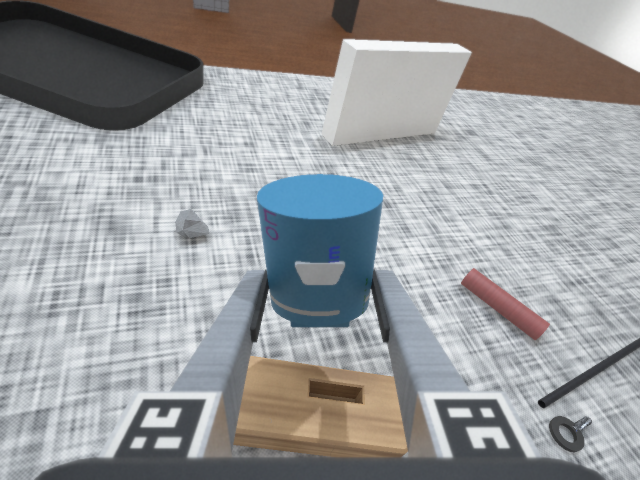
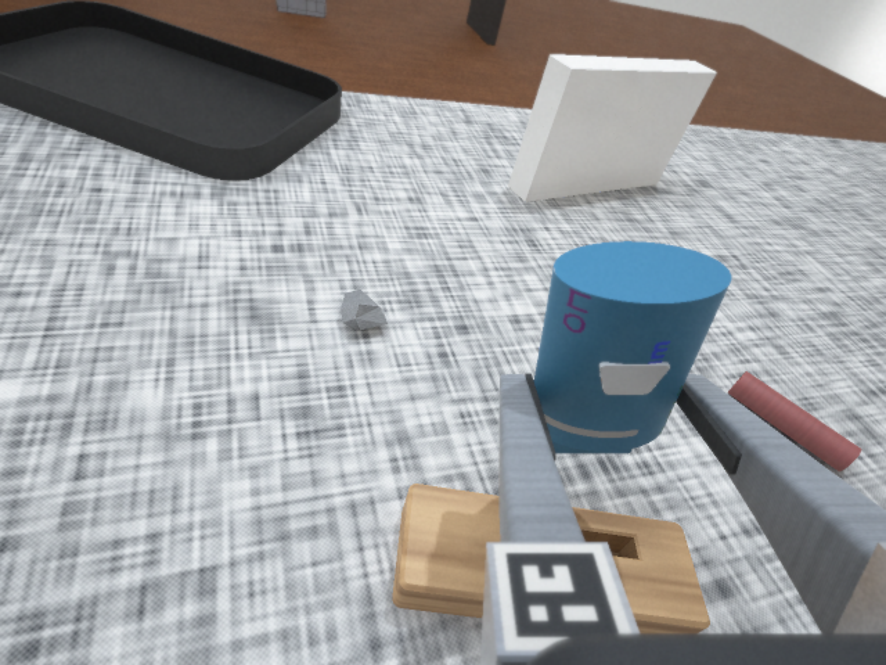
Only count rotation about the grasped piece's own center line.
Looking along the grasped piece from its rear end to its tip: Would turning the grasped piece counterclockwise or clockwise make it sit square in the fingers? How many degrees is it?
0.0°
